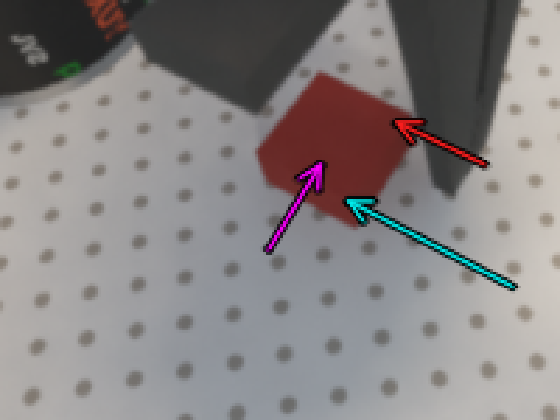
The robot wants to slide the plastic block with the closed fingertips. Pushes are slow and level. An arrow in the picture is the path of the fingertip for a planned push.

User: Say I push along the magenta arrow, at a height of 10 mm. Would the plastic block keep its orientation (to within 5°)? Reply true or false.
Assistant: true
